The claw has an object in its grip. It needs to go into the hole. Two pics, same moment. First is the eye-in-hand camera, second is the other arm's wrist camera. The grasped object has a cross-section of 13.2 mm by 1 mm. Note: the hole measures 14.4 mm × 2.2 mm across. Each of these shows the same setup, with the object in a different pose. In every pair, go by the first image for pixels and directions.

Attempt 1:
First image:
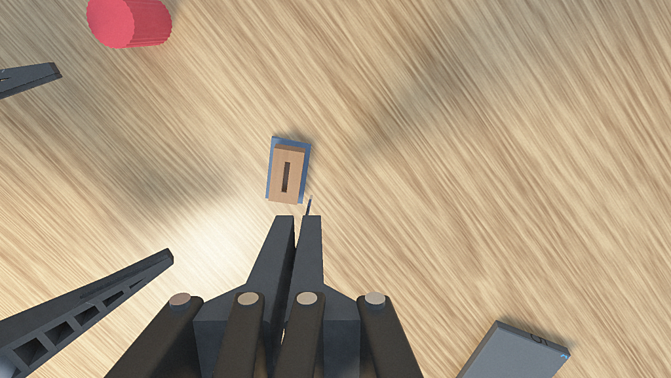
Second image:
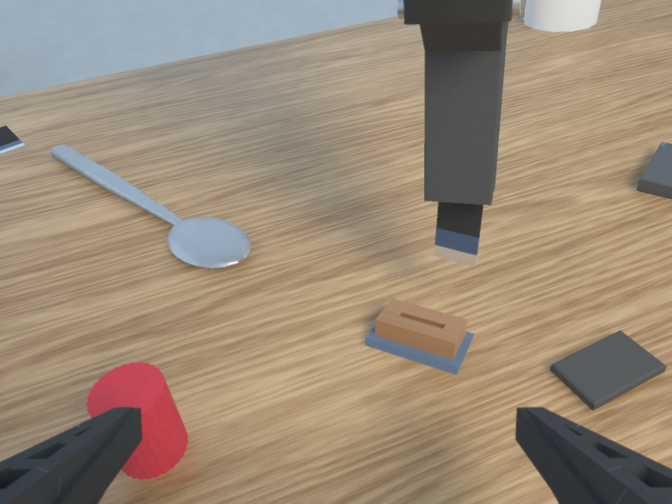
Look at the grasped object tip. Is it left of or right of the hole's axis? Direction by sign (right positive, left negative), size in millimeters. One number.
12

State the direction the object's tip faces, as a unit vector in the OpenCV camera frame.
[0.06, -0.41, 0.91]

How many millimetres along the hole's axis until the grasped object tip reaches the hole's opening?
16 mm

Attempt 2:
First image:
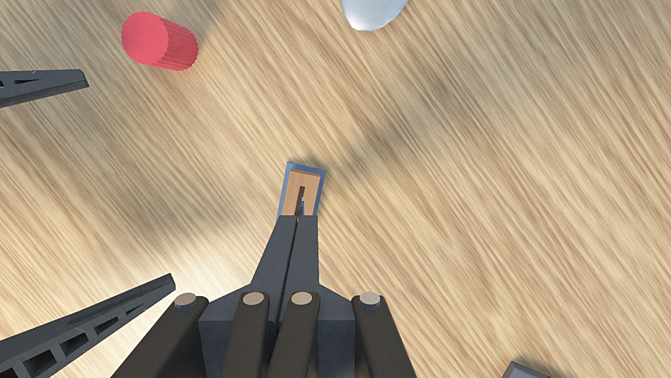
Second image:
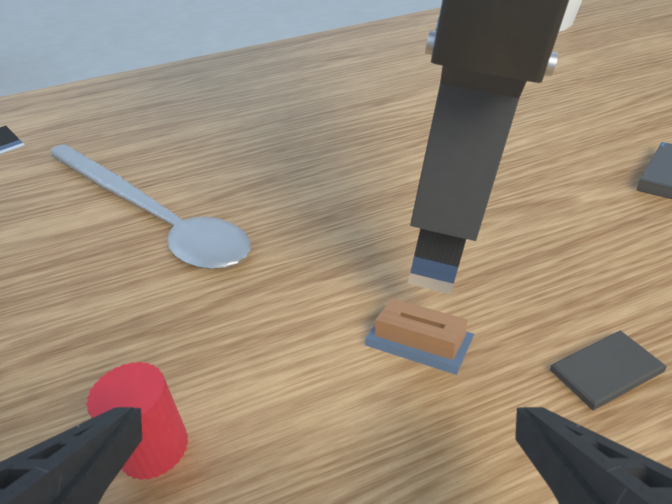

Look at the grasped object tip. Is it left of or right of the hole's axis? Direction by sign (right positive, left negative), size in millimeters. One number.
2

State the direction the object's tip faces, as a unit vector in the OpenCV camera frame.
[0.00, -0.36, 0.93]

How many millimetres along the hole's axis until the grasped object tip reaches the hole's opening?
10 mm

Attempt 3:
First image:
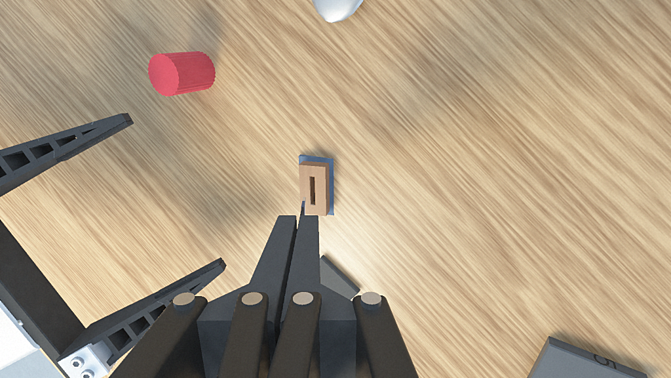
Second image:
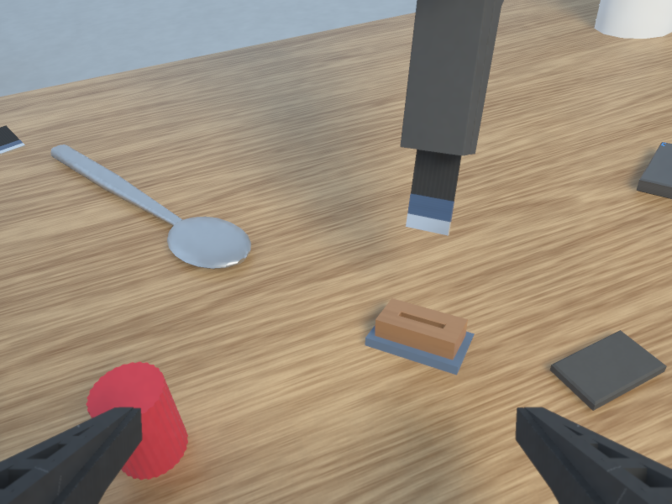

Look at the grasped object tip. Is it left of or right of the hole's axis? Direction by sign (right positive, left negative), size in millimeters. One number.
6

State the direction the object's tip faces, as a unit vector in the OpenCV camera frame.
[0.00, -0.36, 0.93]

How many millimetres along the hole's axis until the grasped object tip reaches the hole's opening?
28 mm

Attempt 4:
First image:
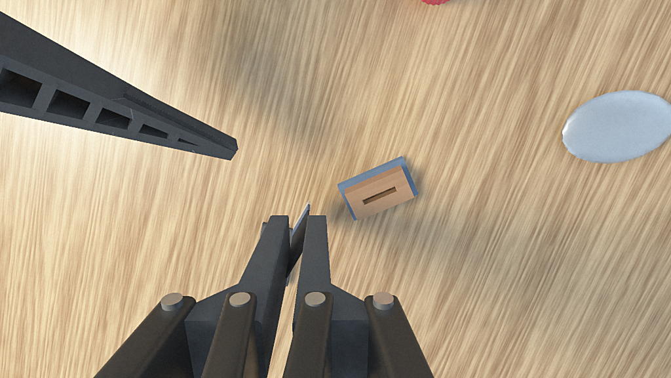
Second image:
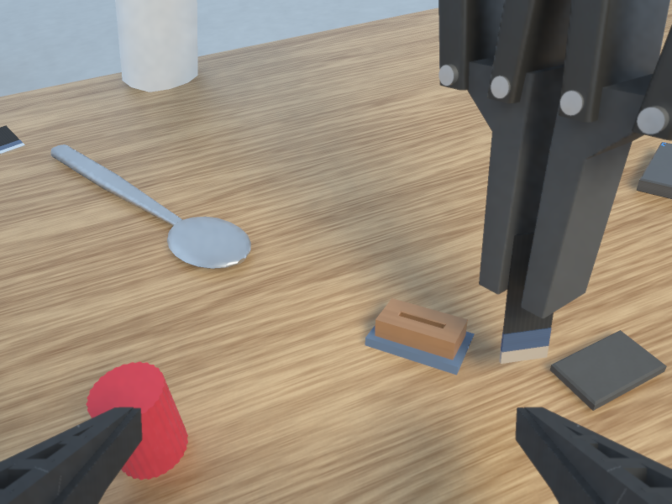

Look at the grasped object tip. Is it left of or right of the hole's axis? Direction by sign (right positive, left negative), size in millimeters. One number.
-32

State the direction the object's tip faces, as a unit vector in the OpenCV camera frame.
[-0.03, -0.32, 0.95]

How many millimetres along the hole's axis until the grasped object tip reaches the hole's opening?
2 mm

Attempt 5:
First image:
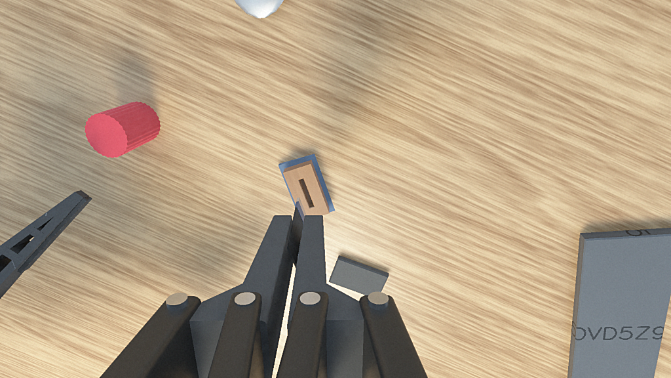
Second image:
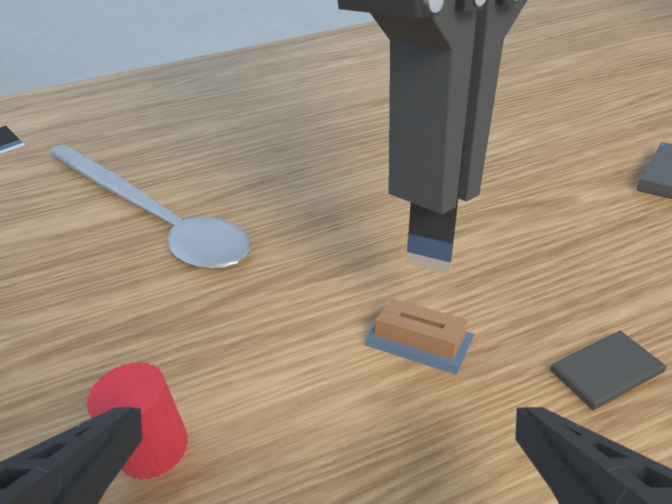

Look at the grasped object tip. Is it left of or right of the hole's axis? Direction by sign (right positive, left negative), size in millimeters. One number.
0

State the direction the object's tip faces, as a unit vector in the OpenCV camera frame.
[0.00, -0.36, 0.93]

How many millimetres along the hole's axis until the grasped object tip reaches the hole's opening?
19 mm

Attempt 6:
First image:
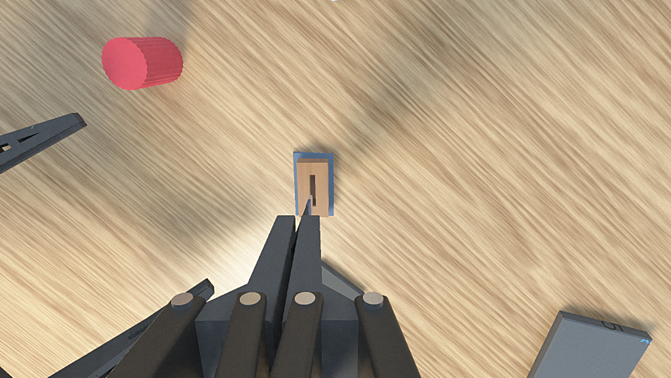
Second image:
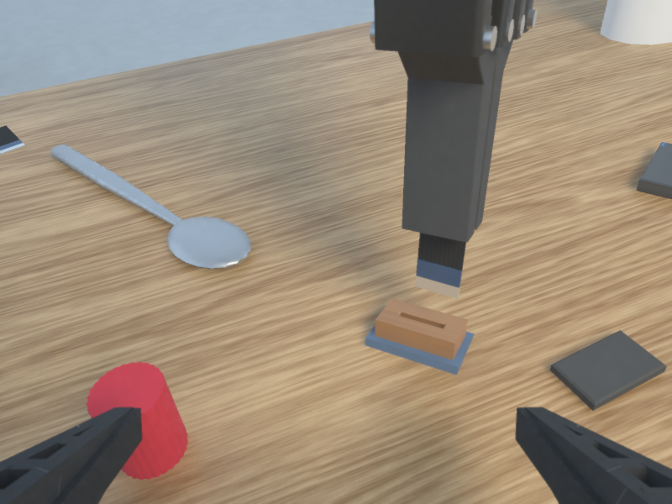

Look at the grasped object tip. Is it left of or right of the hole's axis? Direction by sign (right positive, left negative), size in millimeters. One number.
1

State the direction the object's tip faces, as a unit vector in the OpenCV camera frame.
[0.10, -0.40, 0.91]

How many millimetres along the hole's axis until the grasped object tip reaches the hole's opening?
11 mm
